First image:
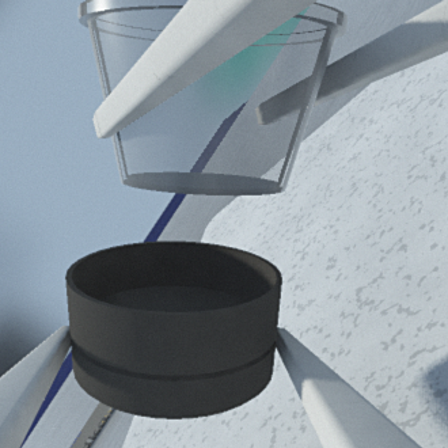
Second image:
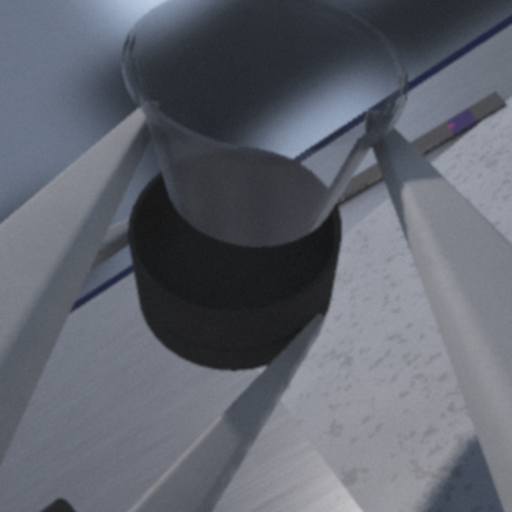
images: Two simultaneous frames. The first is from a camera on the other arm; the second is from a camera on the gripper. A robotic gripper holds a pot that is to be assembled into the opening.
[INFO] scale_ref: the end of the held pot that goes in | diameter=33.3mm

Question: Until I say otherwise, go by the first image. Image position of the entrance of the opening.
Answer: [174, 271]
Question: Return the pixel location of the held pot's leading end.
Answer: [202, 184]
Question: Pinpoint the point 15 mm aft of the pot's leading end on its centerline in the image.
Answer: [207, 104]
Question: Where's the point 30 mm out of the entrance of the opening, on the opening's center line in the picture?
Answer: [175, 127]
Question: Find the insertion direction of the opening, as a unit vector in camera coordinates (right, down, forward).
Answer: [-0.01, 0.89, 0.46]
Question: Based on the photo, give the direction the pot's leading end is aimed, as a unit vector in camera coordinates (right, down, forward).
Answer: [-0.04, 0.93, 0.38]
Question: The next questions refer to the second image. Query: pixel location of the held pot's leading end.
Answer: [252, 181]
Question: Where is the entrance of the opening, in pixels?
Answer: [236, 222]
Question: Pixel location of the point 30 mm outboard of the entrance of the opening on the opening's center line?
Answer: [236, 124]
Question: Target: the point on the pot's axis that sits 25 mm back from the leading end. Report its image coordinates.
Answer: [266, 80]
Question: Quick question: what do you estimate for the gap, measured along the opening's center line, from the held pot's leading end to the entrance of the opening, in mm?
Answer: 19.3 mm
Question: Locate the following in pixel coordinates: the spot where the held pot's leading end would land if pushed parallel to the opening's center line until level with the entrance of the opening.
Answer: [250, 240]
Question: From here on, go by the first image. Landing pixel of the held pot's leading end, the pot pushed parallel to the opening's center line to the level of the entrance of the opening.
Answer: [200, 274]
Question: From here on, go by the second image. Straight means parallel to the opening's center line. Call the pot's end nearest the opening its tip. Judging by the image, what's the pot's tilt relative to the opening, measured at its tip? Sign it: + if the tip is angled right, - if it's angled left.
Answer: -5°
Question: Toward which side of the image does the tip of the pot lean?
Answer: Left
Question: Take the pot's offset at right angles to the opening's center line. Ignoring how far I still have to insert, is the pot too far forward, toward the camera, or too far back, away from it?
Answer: It's too far forward.
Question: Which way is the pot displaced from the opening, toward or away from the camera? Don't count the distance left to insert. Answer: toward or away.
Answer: toward
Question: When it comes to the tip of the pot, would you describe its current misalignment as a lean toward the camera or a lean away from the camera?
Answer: Toward
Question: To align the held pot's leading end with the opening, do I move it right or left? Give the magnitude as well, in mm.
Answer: left, 3.2 mm
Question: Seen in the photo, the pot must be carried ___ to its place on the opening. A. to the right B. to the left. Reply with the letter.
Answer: B
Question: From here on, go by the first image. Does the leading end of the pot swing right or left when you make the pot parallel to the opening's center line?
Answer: right
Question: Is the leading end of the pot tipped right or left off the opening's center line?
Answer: left
